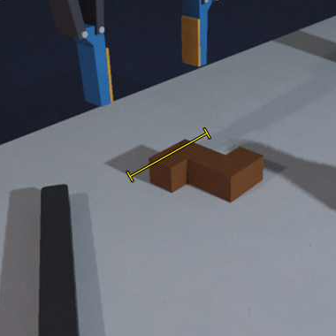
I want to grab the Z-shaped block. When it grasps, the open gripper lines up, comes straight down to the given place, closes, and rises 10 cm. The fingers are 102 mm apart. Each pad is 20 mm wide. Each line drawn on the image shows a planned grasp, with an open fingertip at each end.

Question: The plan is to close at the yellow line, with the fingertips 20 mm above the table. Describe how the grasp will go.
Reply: It's held firmly, and lifts cleanly.
